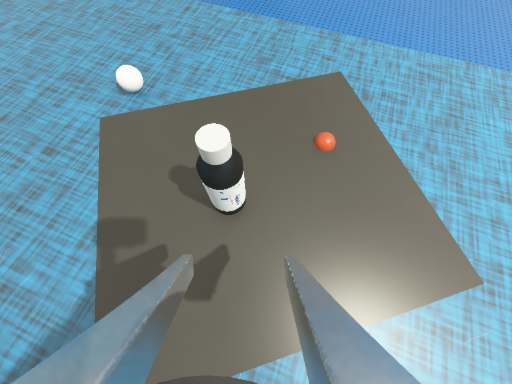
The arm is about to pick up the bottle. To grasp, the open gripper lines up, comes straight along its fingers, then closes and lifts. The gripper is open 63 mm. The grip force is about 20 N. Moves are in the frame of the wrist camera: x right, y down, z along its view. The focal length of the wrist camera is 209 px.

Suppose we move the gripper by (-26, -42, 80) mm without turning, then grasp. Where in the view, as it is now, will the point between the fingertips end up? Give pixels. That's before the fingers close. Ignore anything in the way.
(220, 199)

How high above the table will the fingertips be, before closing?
56 mm

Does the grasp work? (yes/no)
no

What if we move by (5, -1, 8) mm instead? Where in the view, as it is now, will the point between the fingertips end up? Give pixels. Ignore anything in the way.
(246, 259)

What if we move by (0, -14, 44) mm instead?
(242, 232)

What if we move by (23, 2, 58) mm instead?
(267, 246)

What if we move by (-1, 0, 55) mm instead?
(242, 244)
